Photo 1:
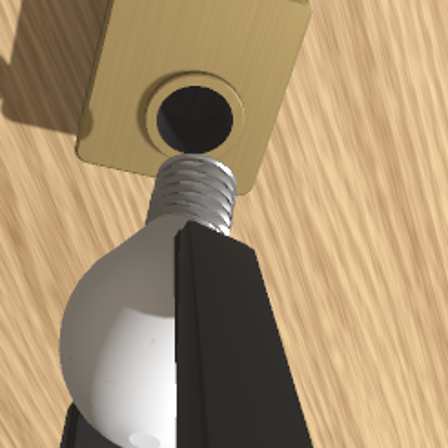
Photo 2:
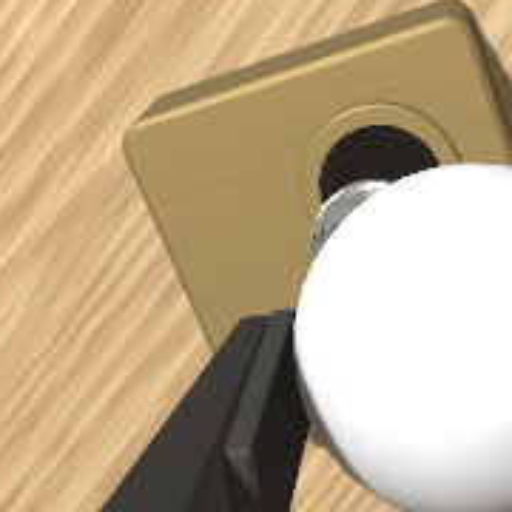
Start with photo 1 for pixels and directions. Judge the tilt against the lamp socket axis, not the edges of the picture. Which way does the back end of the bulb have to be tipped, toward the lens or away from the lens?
Toward the lens

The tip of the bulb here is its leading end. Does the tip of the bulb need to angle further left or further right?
Further left
